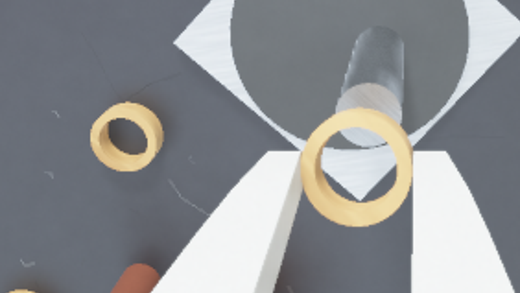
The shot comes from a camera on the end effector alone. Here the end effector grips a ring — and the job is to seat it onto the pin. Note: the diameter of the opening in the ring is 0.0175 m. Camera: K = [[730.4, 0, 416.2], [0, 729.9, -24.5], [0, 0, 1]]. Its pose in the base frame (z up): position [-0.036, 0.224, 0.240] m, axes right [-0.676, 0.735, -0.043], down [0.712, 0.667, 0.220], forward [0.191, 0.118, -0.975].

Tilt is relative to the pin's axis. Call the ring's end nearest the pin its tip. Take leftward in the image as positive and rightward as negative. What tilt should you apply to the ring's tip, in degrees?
7°
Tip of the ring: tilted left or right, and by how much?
Right by 7°
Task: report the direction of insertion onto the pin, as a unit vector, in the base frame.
[0.07, 0.00, -1.00]
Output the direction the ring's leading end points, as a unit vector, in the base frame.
[0.16, 0.20, -0.97]
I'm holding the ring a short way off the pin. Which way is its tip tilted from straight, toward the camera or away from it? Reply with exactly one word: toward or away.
away
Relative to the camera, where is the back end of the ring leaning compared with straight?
Toward the camera
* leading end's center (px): (361, 162)
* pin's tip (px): (368, 115)
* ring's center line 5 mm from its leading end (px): (357, 167)
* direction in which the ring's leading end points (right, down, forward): [0.08, 0.03, 1.00]
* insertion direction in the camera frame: [-0.01, -0.17, 0.99]
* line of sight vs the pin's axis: 21°
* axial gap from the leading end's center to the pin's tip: 28.4 mm
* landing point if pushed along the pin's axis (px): (368, 115)
